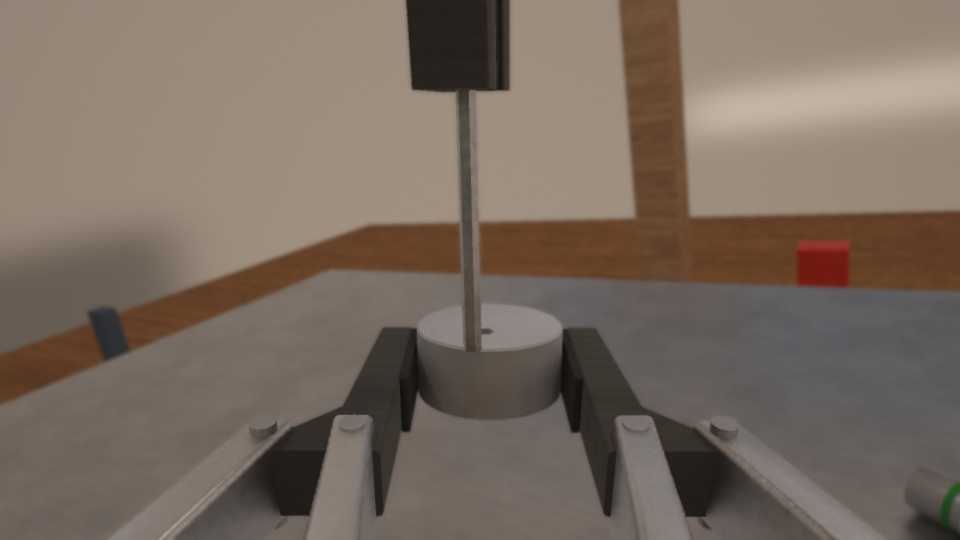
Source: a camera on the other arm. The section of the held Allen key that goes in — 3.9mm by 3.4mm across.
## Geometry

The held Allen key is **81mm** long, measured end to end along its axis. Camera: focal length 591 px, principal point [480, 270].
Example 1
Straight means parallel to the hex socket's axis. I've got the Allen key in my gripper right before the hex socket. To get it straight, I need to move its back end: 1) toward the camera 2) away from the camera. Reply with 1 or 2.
2
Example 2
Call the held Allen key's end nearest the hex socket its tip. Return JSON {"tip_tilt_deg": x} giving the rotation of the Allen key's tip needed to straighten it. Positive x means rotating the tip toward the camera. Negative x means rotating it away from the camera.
{"tip_tilt_deg": 3}
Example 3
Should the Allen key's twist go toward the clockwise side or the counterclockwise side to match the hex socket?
counterclockwise
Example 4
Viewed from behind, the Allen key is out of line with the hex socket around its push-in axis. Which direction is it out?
Clockwise
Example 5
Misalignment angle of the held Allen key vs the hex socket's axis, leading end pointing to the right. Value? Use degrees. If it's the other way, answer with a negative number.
+1
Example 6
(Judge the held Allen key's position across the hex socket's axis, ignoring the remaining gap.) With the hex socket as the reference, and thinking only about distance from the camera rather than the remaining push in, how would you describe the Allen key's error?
Closer to the camera than the target
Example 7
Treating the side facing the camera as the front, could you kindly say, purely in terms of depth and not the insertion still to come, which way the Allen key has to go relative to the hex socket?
Toward the back
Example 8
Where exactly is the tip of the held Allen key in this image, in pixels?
[472, 350]
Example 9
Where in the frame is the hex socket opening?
[483, 331]
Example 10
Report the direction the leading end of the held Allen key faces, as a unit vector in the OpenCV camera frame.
[0.02, 0.96, 0.27]
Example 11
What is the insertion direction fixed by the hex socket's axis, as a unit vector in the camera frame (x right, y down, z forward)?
[0.00, 0.98, 0.22]
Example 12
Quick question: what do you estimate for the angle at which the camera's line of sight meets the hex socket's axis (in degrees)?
71
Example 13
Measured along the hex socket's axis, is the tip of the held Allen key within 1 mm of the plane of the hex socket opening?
Yes
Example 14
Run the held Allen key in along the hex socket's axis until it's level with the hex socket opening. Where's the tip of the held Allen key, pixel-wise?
[472, 351]
